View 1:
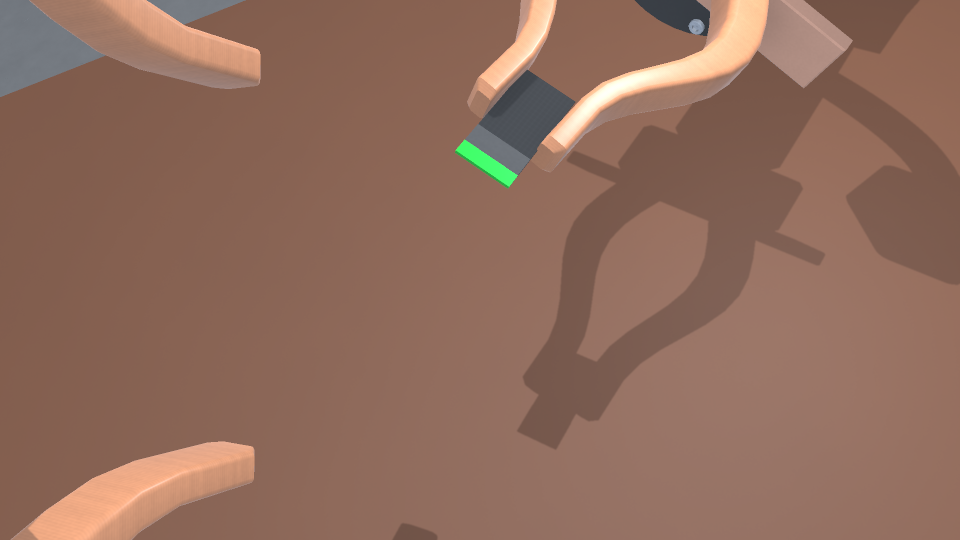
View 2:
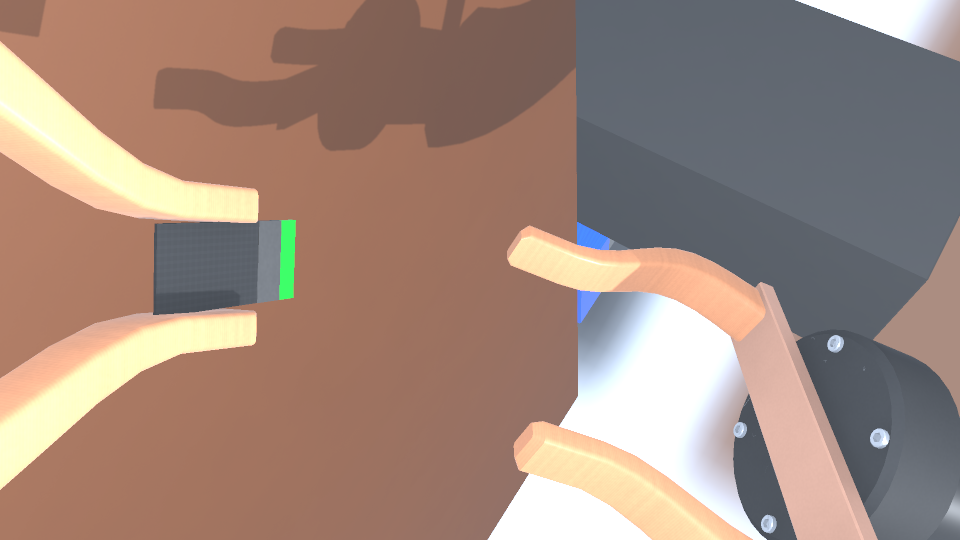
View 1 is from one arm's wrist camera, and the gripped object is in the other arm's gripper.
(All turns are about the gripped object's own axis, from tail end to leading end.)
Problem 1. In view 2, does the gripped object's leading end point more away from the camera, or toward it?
away

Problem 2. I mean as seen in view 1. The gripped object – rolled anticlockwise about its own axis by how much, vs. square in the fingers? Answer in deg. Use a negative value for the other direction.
5

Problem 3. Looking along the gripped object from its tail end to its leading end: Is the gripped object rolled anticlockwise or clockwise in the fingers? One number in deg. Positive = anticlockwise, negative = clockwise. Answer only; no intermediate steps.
-5
